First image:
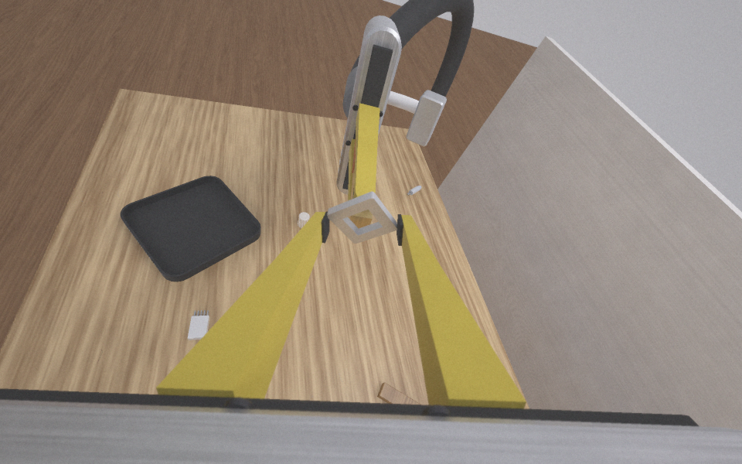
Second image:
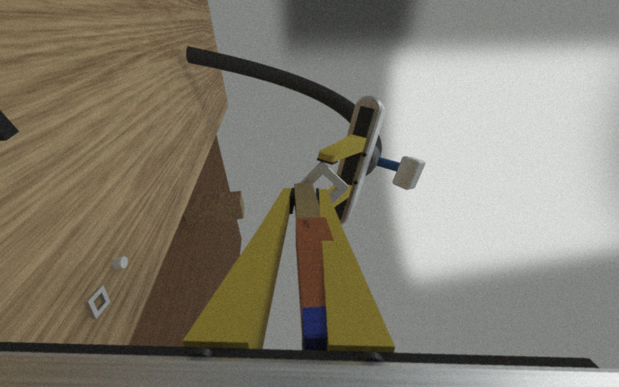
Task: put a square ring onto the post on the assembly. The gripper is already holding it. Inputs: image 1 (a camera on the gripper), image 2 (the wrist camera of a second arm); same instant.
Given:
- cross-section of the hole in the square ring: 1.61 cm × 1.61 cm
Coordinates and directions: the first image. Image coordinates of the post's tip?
(359, 223)

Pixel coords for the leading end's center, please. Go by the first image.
(363, 216)

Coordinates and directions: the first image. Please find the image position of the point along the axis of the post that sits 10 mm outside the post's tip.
(358, 236)

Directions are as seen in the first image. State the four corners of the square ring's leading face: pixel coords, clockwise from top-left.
(326, 208), (373, 190), (397, 223), (355, 237)

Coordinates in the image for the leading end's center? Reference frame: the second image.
(322, 189)

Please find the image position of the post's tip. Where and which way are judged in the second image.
(303, 191)

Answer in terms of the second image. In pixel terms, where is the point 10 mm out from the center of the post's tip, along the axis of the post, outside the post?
(302, 187)

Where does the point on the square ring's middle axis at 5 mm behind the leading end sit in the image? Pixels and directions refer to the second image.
(321, 186)

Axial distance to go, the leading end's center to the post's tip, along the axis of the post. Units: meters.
0.0069 m

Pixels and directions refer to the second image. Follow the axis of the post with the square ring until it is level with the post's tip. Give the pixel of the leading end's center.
(324, 192)

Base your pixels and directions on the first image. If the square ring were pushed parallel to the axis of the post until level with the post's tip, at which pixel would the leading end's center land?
(363, 207)

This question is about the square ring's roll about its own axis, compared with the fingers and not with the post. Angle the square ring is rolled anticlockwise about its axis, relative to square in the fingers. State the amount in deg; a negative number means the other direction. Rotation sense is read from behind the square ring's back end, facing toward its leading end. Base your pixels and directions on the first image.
31.0

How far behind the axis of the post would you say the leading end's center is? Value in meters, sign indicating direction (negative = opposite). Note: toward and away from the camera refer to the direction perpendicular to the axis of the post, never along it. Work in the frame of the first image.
-0.0147

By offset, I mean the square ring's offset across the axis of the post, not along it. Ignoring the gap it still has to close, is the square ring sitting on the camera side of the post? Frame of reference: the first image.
Yes

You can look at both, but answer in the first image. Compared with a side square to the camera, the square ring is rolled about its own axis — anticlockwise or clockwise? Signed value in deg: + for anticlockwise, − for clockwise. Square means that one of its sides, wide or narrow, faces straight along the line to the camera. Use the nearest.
33.0
